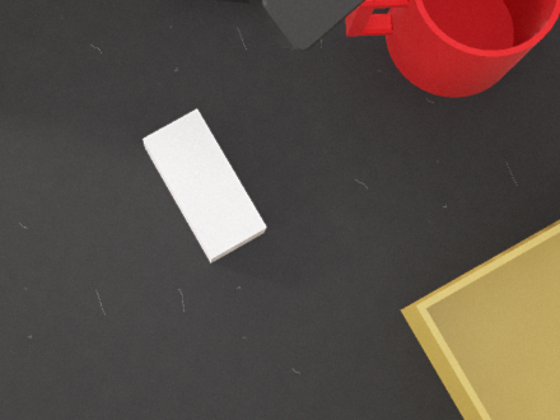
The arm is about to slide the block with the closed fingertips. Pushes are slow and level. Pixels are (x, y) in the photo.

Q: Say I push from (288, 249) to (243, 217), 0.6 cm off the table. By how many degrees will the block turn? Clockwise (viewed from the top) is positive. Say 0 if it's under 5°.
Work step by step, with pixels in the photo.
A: In the photo, it goes mostly left.
The center of mass is at (204, 186).
The push's line passes through the center of mass.
Pushing left, through the center of mass, slides it with almost no turn.
Answer: 0
